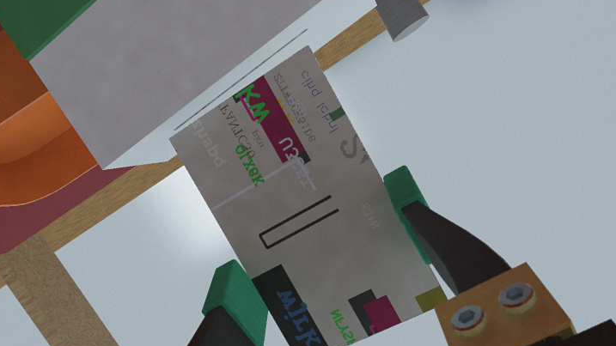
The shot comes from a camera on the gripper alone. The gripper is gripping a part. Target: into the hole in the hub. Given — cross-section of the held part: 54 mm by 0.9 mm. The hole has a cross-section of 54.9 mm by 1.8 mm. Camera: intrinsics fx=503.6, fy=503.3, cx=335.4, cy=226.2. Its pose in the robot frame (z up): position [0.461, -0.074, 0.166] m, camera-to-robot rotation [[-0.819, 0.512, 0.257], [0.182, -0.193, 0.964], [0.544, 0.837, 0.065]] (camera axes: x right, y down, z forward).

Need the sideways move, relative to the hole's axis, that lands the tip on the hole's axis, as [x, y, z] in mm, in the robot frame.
[-0.6, 7.8, 0.0]
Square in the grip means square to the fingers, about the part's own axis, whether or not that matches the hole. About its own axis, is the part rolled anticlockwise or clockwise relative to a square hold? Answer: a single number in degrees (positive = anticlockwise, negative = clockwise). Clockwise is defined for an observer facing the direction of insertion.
8
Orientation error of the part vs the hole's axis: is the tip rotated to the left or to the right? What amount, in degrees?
4 degrees right
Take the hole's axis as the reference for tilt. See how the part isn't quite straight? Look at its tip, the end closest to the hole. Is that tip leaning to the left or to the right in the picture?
Right
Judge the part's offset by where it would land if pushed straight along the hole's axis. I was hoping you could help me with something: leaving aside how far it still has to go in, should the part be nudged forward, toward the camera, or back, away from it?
back
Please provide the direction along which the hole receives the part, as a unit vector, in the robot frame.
[0.00, 0.00, -1.00]
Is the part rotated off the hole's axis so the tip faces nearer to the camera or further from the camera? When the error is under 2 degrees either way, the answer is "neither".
neither
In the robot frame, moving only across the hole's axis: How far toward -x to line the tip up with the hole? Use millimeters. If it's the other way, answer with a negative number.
0.6
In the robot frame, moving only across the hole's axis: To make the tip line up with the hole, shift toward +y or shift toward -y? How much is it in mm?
7.8 mm +y
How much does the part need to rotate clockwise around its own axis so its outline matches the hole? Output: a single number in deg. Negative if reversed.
4
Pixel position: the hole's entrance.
[237, 82]
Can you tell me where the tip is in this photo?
[234, 94]
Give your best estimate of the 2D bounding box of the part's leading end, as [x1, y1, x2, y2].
[171, 47, 304, 136]
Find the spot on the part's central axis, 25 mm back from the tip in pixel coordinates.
[275, 166]
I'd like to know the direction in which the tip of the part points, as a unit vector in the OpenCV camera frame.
[-0.49, -0.87, -0.08]
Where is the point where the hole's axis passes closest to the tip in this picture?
[245, 94]
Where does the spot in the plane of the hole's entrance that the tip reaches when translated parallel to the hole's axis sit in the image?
[226, 81]
